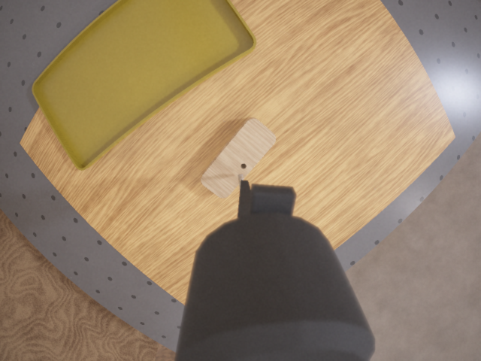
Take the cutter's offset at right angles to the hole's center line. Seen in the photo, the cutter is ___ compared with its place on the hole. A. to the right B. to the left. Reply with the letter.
B
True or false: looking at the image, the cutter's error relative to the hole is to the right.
False
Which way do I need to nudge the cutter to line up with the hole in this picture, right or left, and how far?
Right, 3.9 mm
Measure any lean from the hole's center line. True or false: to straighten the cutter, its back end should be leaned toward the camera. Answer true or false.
false
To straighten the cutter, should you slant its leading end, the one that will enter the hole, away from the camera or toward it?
toward
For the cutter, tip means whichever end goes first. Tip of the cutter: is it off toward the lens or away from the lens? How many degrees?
Away from the lens, 5°
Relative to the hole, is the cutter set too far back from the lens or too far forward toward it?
Too far back from the lens, 7.3 mm.
